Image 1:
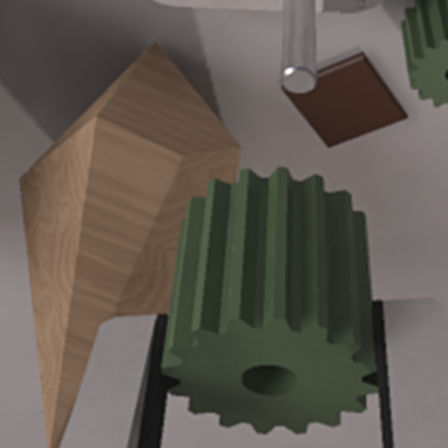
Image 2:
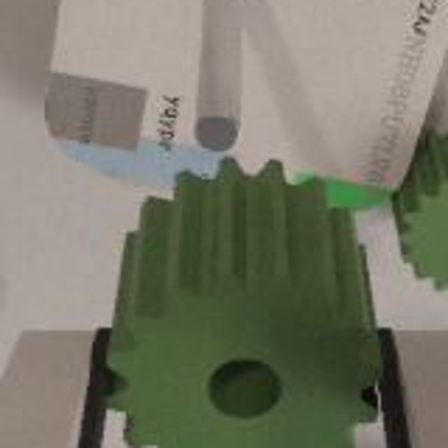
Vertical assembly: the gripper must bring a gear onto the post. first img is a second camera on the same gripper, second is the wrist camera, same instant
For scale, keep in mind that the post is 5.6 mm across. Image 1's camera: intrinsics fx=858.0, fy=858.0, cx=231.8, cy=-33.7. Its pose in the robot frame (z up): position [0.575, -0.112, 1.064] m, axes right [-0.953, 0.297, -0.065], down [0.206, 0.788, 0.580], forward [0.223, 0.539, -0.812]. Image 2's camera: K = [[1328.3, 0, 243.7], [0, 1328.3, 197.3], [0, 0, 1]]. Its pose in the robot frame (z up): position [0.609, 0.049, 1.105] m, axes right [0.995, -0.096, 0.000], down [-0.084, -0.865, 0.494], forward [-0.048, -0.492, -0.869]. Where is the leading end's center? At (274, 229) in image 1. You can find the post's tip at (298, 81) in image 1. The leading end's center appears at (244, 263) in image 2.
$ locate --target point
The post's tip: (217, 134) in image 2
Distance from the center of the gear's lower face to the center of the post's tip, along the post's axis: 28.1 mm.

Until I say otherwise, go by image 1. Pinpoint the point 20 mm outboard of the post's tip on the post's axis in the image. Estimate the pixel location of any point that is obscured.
(298, 181)

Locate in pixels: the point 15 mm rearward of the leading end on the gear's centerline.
(271, 335)

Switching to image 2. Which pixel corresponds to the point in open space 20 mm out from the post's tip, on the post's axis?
(214, 219)

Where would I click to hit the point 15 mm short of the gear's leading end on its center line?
(244, 352)

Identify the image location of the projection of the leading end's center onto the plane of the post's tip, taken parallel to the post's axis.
(244, 136)

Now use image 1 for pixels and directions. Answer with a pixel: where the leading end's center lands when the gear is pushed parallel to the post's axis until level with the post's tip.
(278, 82)

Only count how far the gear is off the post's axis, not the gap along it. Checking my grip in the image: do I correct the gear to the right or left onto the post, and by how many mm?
Right, 3.2 mm

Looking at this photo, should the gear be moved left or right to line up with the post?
It should be moved right.
